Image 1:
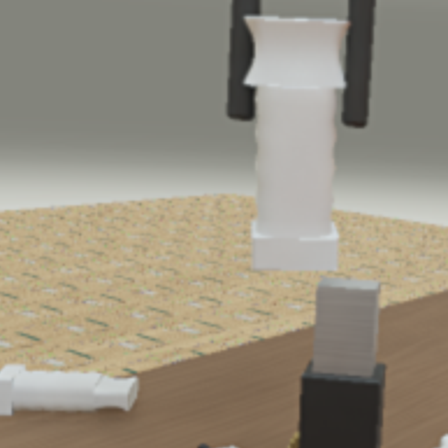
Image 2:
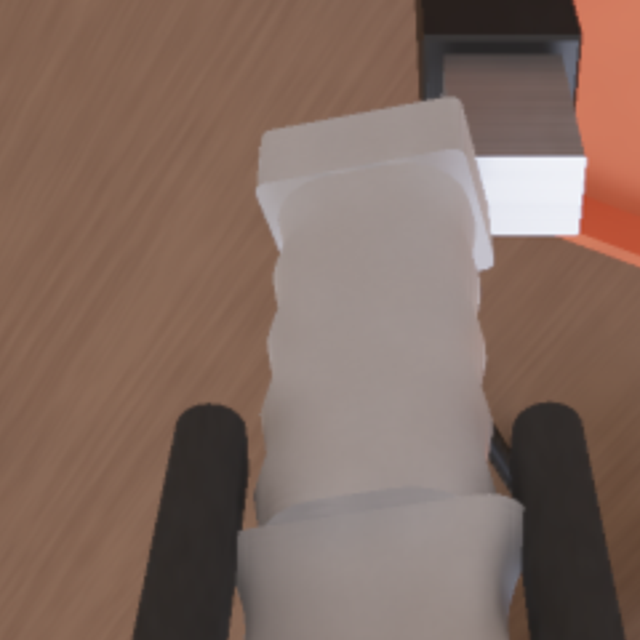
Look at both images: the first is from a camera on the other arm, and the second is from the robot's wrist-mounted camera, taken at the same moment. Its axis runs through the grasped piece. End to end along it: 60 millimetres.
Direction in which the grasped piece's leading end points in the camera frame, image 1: [-0.04, 0.95, 0.30]
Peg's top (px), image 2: (515, 196)
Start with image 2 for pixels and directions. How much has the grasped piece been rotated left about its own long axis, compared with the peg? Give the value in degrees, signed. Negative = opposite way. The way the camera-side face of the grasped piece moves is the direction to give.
14
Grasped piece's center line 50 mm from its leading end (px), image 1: (297, 62)
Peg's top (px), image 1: (349, 283)
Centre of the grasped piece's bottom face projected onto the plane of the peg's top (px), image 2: (378, 154)
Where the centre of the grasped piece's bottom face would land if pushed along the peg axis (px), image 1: (292, 274)
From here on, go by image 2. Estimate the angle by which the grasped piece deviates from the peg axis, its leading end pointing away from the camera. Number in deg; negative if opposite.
-6
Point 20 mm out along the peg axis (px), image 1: (353, 203)
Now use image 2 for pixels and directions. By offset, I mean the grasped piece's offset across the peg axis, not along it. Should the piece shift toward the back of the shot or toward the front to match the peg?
Toward the back
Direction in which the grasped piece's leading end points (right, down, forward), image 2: [-0.02, -0.62, 0.79]
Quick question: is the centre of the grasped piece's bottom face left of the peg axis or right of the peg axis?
Left
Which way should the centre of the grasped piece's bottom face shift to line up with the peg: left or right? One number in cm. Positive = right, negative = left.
1.50
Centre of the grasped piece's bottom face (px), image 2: (378, 172)
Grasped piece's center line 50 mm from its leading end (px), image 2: (376, 605)
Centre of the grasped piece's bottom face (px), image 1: (293, 261)
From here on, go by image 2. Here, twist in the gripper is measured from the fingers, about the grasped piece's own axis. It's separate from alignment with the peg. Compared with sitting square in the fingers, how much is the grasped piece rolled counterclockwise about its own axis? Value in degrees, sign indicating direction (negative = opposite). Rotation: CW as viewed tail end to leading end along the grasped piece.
14
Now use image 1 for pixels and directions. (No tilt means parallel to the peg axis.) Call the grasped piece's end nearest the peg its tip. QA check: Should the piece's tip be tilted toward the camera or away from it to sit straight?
The tip should be tilted 6° toward the camera.
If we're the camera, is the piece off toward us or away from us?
away from us
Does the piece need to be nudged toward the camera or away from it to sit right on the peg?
Toward it
